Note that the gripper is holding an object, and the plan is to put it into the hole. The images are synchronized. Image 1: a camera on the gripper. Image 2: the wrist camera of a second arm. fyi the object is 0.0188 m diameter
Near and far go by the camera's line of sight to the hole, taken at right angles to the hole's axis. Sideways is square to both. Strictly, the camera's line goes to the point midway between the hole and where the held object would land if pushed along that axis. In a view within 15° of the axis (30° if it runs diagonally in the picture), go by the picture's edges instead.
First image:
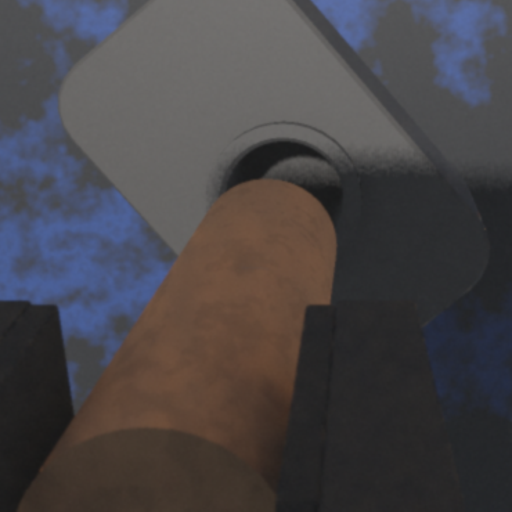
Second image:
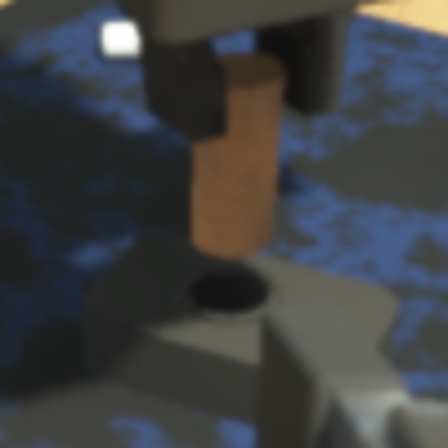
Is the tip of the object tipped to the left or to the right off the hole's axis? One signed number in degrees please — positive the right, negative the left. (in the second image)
0
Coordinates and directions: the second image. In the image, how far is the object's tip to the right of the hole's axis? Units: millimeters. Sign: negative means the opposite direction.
-0.1
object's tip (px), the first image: (267, 245)
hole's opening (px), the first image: (283, 200)
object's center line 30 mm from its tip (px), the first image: (206, 413)
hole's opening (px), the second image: (228, 290)
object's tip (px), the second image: (231, 236)
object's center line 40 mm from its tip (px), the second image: (240, 81)
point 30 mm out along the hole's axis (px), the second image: (235, 183)
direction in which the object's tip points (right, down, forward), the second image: [0.06, 0.78, 0.62]
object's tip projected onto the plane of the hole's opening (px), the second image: (228, 290)
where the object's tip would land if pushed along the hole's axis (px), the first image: (284, 200)
